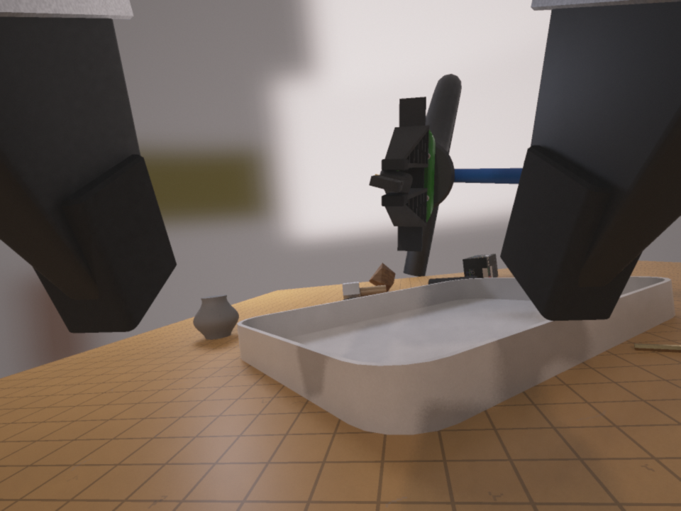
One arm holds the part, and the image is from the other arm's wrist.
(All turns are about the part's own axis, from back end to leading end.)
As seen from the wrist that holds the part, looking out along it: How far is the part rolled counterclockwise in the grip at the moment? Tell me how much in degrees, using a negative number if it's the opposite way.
+15
